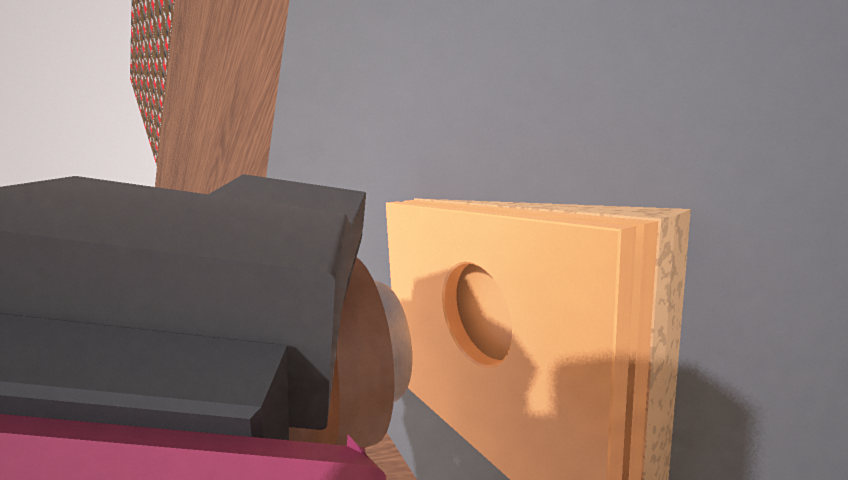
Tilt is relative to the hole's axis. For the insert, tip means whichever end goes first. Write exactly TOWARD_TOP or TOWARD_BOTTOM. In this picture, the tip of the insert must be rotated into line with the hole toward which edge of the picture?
TOWARD_TOP

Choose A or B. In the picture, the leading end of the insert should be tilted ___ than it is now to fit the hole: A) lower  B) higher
B

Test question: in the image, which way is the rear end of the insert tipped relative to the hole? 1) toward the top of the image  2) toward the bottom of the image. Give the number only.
1

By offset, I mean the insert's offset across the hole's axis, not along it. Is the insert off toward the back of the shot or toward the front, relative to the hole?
Toward the front

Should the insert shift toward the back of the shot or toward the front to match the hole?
Toward the back

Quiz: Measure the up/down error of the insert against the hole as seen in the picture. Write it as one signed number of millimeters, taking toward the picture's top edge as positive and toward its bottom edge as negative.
+1 mm

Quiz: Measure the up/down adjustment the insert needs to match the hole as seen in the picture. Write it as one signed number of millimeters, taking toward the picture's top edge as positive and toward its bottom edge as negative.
-1 mm
